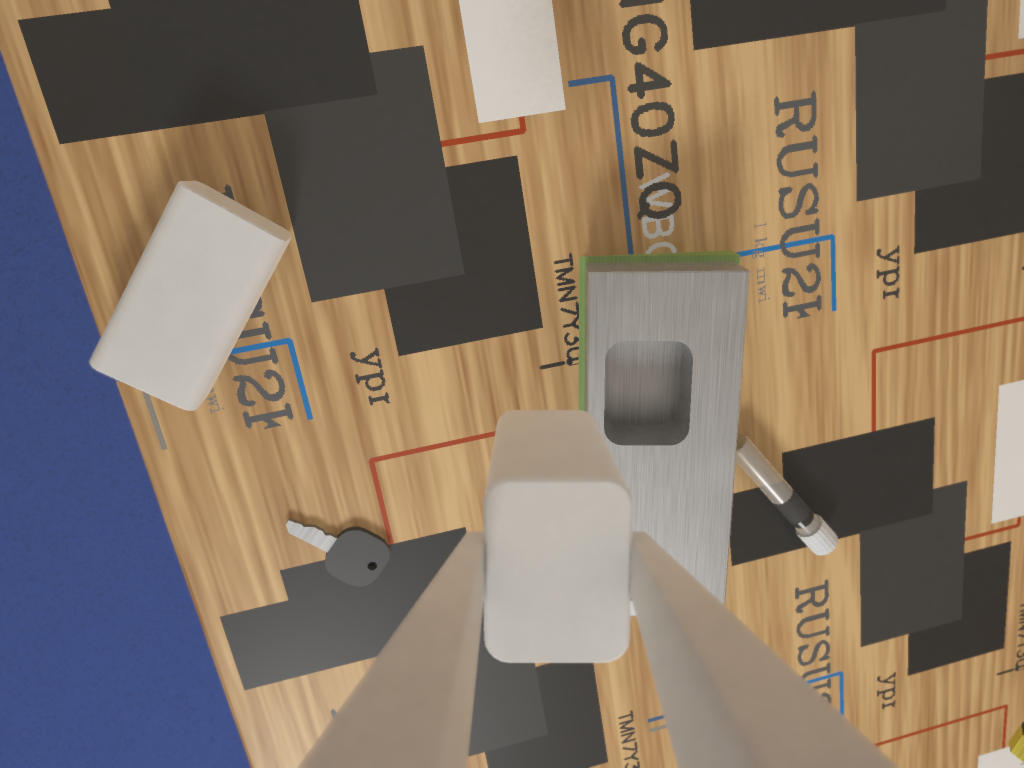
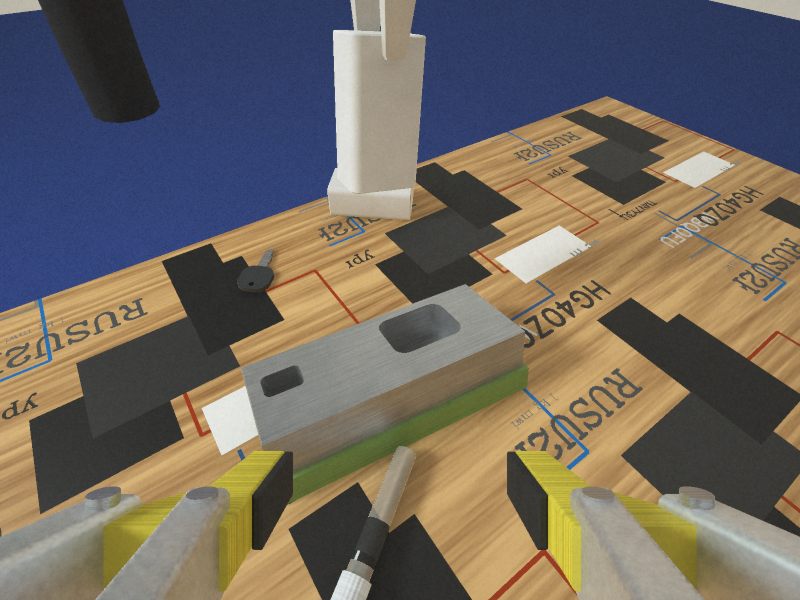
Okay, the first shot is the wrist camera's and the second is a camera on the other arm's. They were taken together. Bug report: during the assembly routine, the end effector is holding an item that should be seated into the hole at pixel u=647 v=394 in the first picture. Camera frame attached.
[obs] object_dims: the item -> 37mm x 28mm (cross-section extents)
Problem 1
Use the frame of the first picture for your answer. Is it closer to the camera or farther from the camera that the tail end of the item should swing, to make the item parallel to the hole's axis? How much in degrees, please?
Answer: farther, 7°
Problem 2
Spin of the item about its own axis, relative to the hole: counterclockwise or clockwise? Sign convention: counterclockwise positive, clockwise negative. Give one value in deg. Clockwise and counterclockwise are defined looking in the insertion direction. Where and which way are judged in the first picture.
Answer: -1
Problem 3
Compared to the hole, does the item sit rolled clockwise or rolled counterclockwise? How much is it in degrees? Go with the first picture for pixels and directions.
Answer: clockwise, 1°
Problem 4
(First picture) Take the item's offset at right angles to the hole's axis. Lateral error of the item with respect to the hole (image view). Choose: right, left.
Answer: Left
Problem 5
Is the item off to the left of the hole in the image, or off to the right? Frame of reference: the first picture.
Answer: It's off to the left.
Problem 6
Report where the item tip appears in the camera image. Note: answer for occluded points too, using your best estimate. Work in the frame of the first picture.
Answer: (546, 473)
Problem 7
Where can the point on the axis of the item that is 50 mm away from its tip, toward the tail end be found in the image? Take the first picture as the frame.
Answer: (553, 537)
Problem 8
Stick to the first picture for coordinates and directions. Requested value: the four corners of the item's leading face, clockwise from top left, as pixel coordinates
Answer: (498, 411), (594, 411), (592, 533), (499, 533)
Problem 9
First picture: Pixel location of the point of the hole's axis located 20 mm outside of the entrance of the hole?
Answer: (654, 411)
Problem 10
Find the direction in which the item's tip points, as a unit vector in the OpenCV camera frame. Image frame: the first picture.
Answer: [0.00, -0.15, 0.99]
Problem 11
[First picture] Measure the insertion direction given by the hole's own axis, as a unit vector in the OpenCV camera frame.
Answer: [0.06, -0.29, 0.96]
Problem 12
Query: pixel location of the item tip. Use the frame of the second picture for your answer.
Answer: (376, 182)
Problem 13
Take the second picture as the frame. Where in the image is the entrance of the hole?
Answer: (419, 326)
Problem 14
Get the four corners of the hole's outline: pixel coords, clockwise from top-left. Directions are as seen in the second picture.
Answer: (374, 324), (436, 301), (466, 329), (399, 356)
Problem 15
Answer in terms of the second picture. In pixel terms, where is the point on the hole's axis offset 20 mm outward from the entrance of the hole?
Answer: (416, 298)
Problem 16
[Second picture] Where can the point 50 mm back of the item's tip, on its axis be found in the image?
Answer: (378, 79)
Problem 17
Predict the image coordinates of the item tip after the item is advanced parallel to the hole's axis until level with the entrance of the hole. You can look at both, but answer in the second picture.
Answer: (391, 296)
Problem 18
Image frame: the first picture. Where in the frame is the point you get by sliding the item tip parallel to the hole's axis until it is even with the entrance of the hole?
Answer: (550, 394)
